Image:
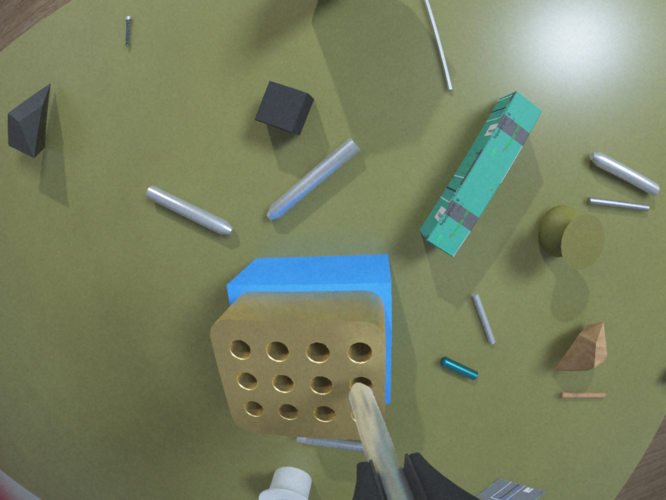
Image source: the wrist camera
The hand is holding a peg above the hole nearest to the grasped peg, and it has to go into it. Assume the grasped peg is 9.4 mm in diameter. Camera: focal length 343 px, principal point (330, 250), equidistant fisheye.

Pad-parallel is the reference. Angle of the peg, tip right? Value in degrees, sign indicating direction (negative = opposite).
0
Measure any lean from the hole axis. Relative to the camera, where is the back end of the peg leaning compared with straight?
Toward the camera
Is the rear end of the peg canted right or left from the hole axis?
Right
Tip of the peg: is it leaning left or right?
Left.
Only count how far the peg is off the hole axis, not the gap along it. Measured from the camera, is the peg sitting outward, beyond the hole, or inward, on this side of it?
Inward
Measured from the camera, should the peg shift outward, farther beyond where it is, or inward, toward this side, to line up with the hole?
Outward
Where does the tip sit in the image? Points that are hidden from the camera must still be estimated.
(358, 387)
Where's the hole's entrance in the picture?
(361, 386)
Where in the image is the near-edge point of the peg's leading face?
(358, 382)
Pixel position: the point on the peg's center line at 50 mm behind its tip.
(388, 474)
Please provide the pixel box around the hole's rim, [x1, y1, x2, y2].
[349, 377, 372, 394]
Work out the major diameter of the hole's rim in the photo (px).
23 px
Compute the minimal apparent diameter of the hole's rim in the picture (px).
17 px
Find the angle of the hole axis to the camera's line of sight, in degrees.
38 degrees
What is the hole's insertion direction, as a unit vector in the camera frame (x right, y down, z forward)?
[0.13, -0.27, 0.96]
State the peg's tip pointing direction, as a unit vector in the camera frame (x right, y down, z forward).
[-0.11, -0.17, 0.98]
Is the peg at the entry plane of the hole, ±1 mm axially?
No
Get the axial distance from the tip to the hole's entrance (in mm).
6 mm
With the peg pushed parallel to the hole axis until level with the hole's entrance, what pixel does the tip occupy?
(358, 379)
